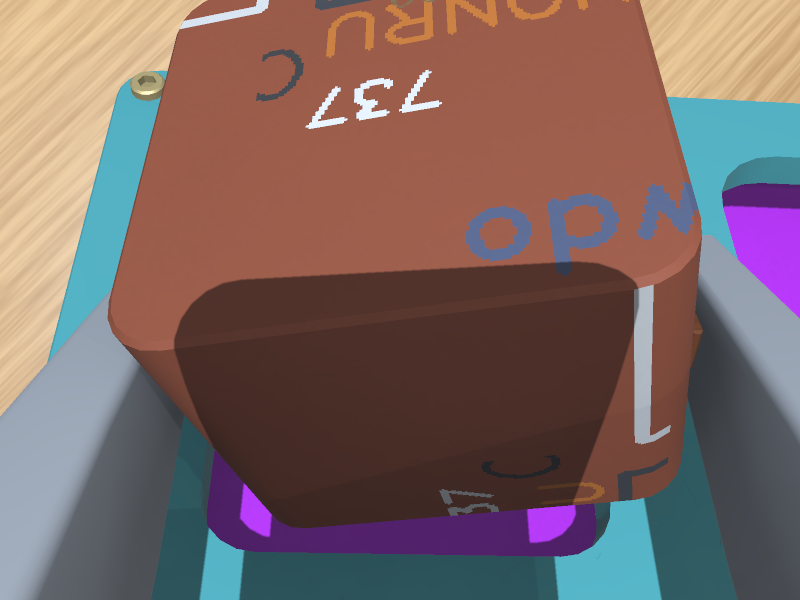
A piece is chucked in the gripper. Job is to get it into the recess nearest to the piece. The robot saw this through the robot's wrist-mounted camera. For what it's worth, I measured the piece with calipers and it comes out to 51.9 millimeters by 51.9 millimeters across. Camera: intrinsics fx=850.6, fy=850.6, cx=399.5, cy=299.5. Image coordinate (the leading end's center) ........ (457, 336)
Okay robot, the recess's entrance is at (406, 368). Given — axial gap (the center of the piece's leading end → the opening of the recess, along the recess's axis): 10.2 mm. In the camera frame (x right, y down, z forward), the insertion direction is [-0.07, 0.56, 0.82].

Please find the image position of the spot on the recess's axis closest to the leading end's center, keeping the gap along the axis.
(412, 331)

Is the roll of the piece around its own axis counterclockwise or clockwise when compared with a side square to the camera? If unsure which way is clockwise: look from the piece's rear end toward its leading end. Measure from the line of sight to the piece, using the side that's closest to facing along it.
clockwise

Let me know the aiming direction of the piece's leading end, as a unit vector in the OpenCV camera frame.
[0.22, 0.58, 0.78]

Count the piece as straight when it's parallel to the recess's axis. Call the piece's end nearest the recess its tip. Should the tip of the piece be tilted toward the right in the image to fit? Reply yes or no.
no

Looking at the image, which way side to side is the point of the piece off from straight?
Right

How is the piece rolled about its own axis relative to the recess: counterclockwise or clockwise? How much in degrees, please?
0°

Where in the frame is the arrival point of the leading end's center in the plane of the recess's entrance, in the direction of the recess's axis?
(448, 372)

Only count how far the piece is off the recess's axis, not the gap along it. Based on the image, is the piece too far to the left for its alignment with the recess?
No

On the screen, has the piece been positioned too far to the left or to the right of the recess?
It has been positioned too far to the right.

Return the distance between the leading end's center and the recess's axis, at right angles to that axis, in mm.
6.2 mm
